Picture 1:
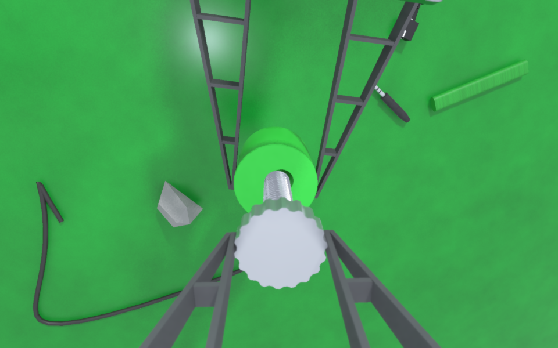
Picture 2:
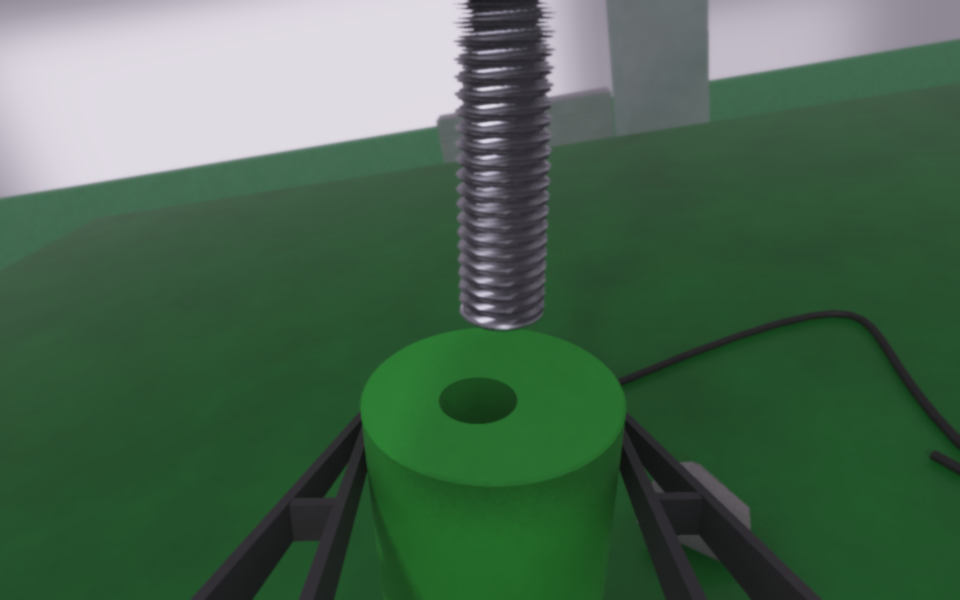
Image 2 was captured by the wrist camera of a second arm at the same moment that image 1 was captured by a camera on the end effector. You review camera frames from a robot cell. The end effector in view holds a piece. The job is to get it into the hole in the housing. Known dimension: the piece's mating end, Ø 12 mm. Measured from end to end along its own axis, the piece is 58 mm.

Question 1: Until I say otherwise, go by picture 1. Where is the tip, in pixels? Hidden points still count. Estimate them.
[276, 182]

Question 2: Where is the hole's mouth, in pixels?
[281, 181]

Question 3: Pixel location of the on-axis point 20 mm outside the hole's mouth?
[282, 196]

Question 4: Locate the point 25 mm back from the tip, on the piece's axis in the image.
[278, 205]

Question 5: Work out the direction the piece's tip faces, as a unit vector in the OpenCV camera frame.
[-0.03, -0.34, 0.94]

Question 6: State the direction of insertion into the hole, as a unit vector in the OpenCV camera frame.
[-0.03, -0.34, 0.94]

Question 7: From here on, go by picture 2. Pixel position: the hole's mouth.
[478, 399]

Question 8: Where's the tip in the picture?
[501, 312]

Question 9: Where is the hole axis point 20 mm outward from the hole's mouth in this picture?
[476, 289]

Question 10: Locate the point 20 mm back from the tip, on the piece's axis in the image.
[503, 171]

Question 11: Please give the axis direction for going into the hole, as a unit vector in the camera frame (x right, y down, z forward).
[0.01, 0.89, 0.45]

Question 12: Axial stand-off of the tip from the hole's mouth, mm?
19.6 mm

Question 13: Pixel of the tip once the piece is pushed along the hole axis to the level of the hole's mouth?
[500, 424]

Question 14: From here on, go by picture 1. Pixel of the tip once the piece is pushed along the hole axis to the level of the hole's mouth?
[276, 168]

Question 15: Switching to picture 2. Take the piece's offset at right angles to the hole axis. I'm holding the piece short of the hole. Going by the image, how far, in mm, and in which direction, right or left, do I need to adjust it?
3.6 mm, left

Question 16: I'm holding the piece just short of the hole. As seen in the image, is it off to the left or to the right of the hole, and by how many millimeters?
To the right, 3.6 mm

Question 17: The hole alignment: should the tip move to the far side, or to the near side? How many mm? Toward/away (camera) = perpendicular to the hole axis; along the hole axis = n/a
6.5 mm to the far side
